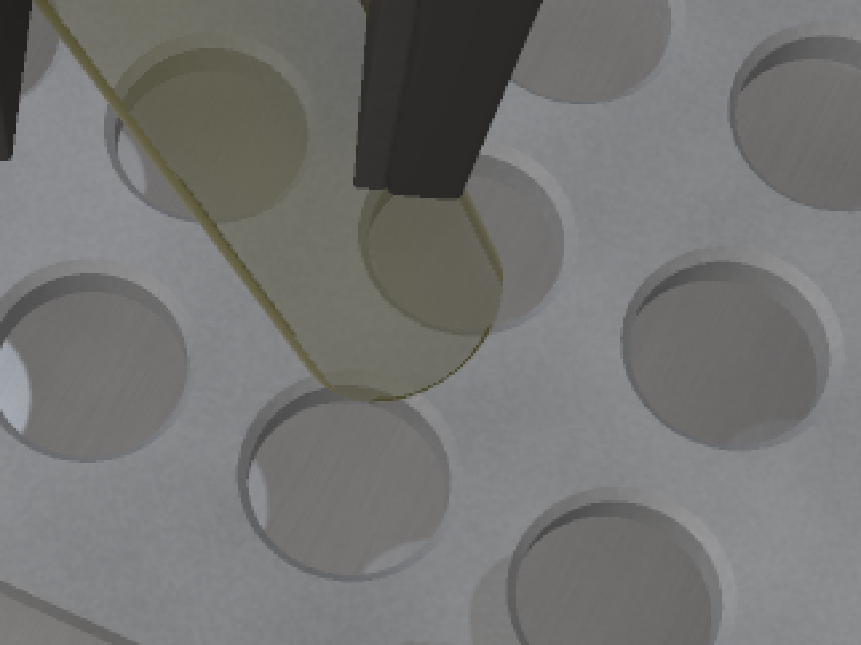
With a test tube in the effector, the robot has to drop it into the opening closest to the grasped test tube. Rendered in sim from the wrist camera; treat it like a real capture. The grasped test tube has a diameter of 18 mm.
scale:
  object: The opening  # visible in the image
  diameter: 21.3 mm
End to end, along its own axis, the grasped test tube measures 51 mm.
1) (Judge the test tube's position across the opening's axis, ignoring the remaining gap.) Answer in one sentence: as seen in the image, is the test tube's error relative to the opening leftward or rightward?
Its error is rightward.
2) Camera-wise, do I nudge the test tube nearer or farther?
farther
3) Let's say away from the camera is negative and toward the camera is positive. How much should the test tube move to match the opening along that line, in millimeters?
-0.9 mm
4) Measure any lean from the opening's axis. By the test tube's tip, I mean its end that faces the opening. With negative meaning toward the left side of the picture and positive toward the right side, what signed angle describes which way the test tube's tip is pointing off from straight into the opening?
+25°
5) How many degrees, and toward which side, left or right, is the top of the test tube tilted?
25 degrees, left
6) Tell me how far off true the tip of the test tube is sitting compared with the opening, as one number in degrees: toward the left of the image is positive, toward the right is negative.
-25°
